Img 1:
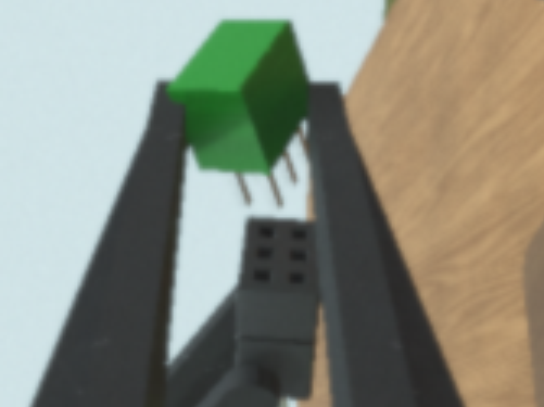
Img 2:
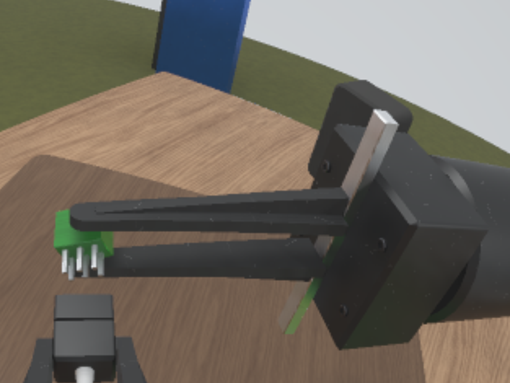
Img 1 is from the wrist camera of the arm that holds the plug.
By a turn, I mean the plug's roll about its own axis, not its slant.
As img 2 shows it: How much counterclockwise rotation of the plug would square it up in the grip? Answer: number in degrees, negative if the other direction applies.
-25.8
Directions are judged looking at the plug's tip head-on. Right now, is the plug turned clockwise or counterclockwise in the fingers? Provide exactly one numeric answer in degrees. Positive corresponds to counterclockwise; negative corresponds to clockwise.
25.8
